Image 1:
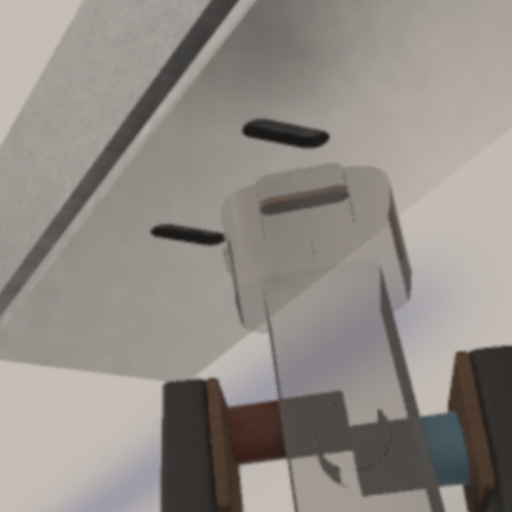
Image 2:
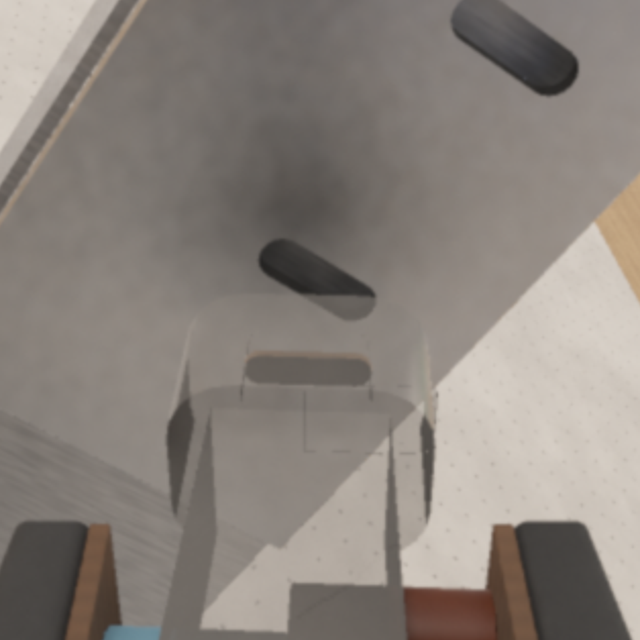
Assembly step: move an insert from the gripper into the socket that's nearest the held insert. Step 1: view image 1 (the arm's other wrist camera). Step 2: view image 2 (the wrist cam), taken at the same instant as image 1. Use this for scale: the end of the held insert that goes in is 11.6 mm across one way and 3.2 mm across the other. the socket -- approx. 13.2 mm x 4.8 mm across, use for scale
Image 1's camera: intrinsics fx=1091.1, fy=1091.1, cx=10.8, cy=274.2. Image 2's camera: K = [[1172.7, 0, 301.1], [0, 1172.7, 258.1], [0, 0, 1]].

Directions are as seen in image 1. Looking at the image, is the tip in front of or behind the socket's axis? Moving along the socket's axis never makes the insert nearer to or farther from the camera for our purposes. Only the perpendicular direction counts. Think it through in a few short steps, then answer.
Image 1: tip at (298, 174), socket at (285, 134)
Image 2: tip at (309, 342), socket at (317, 280)
Let g be the gap along the axis, d the offset away from image 1's camera, and s the offset to the right in image 1
s ≈ 0.9 mm
In image 1 it looks 5.6 mm out along the axis: 0.83 g + 0.55 d = 5.6
In image 2 it looks 5.8 mm out along the axis: 0.54 g - 0.84 d - 0.02 s = 5.8
Solving: g = 8.0 mm, d = -1.8 mm
Final answer: In front
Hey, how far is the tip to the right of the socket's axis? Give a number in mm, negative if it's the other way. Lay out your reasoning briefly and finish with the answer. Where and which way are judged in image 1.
Tip at (298, 174), socket at (285, 134)
Gap along the axis ≈ 8.0 mm
Pushed straight in, it lands at (291, 125)
Its miss has a component of 6.6 px to the right
Scale that way ≈ 7.48 px/mm
Offset = 6.6 / 7.48 = 0.9 mm
Final answer: +0.9
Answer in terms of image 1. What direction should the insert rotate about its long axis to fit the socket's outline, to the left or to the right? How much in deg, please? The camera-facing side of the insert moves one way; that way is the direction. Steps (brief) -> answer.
Across its tip, its midline runs from (257, 182) to (340, 166)
Matched to the socket, that would run from (262, 169) to (333, 180)
So it's rolled about 35° to the left
Final answer: Right, 35°
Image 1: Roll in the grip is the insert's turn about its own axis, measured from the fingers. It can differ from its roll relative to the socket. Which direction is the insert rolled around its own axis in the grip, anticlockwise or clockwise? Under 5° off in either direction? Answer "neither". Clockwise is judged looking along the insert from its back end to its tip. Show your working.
Across its tip, its midline runs from (257, 182) to (340, 166)
Square in the fingers, that would run from (257, 182) to (340, 166)
So it's rolled about 0°
Final answer: neither
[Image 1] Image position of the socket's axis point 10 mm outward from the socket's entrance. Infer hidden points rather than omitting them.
(294, 195)
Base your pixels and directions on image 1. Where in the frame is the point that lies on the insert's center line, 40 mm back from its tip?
(355, 461)
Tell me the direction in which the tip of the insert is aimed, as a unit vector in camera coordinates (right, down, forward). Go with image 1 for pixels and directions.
[-0.05, -0.88, 0.47]
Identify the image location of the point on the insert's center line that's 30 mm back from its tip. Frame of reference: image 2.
(292, 583)
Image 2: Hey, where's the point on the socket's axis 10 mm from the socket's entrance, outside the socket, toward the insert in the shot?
(319, 339)
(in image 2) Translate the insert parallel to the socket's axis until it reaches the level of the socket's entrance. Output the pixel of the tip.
(309, 296)
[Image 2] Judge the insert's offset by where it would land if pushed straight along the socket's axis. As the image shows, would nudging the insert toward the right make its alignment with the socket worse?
No
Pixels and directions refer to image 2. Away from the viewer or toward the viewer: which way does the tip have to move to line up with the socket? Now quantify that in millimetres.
Toward, 1.8 mm
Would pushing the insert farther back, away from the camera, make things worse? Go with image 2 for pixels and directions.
Yes
